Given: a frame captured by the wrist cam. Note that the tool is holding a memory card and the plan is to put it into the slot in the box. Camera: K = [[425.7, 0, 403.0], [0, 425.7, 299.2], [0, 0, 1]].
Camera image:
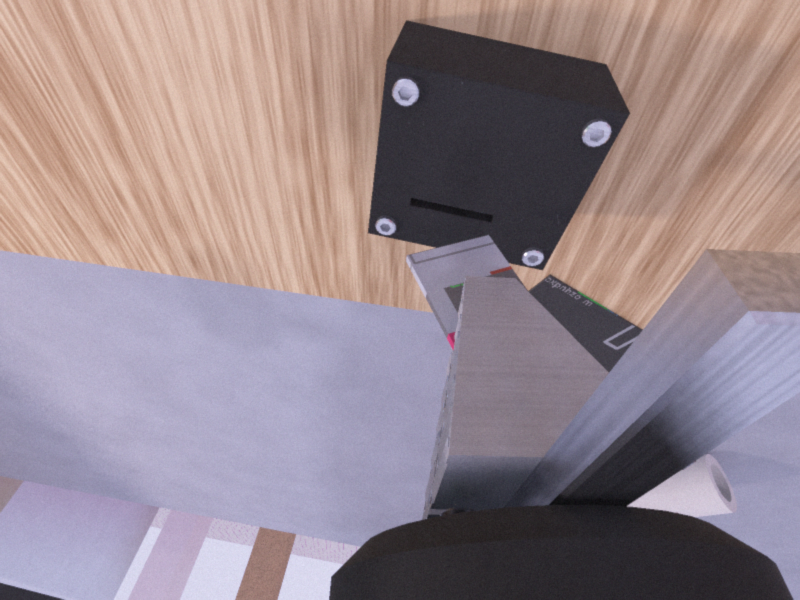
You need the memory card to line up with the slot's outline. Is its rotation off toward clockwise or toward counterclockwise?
It's off toward counterclockwise.
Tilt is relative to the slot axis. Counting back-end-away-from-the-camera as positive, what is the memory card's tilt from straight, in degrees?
7 degrees
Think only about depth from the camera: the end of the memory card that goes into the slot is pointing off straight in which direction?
Toward the camera
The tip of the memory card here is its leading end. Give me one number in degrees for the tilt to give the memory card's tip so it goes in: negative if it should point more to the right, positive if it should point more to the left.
-30°
